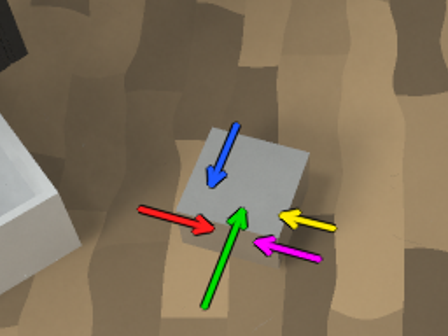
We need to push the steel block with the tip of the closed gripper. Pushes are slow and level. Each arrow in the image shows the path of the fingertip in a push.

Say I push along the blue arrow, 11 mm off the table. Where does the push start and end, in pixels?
From [236, 125] to [211, 184]

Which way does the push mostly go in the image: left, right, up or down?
down

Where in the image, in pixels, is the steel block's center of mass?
[245, 198]

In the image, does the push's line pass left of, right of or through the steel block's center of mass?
Left of it

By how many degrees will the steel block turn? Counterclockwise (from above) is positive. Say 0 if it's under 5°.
37
